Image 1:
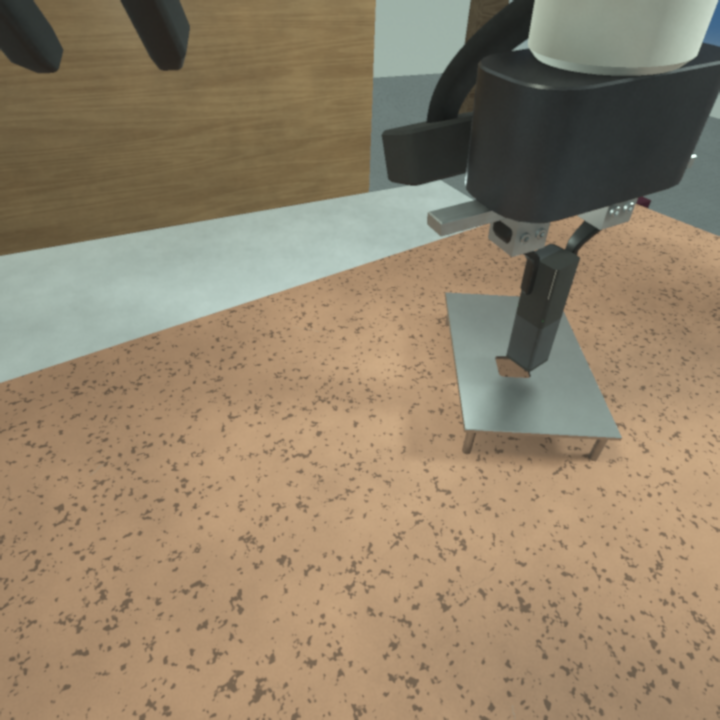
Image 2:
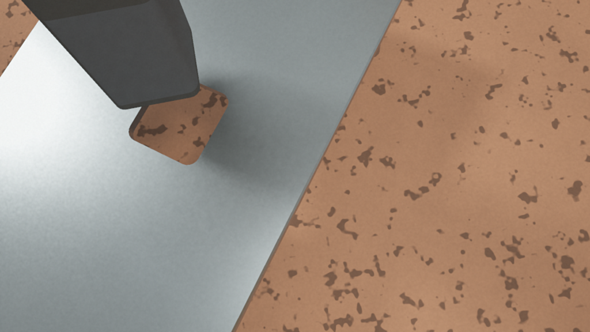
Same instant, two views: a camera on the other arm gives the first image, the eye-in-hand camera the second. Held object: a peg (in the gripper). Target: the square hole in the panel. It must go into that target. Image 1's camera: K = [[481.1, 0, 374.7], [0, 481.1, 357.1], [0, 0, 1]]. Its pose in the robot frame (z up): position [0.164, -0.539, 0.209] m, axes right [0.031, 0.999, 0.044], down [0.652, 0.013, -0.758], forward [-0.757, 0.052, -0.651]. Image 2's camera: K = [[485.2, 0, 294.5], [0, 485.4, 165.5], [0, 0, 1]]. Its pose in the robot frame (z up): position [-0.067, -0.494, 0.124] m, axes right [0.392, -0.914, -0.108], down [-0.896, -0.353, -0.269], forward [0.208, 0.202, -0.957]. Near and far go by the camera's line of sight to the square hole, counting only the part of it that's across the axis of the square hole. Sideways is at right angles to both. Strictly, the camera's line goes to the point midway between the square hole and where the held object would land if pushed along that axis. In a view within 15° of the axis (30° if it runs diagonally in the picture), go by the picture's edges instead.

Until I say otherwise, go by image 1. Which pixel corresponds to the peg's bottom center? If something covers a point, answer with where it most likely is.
[526, 357]
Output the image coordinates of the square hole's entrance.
[512, 366]
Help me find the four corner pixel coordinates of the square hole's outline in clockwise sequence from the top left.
[494, 355], [525, 357], [531, 378], [499, 376]
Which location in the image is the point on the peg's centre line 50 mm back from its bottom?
[547, 284]
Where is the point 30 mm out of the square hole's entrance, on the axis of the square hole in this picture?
[525, 325]
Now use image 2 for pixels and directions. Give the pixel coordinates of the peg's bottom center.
[154, 65]
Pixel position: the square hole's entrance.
[178, 116]
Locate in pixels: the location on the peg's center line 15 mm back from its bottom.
[129, 24]
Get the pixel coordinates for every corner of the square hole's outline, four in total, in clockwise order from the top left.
[164, 67], [232, 97], [192, 168], [124, 135]
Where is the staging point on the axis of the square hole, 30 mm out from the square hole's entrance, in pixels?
[118, 51]
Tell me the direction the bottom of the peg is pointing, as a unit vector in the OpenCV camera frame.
[0.02, 0.30, 0.95]
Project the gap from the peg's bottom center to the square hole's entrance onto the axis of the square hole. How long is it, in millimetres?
12.0 mm
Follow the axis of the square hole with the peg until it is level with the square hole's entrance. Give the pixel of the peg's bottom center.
[174, 89]
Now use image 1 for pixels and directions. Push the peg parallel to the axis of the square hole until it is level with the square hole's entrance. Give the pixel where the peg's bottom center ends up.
[521, 373]
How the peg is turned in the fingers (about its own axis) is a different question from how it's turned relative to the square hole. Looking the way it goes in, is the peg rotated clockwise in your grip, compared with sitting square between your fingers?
No
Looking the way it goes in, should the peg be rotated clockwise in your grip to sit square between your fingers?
Yes
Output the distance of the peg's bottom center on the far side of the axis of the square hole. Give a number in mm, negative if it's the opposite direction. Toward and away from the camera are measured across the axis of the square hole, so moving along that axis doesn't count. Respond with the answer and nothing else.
-3.3
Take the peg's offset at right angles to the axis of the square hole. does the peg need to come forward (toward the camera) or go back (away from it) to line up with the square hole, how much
back, 3.3 mm
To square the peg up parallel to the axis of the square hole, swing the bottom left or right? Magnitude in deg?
left, 2°
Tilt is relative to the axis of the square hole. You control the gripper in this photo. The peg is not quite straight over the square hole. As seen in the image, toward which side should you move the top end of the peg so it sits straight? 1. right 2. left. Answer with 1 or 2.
1
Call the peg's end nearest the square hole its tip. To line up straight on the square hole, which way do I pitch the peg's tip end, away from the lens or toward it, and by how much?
Toward the lens, 5°
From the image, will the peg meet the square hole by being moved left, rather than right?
Yes
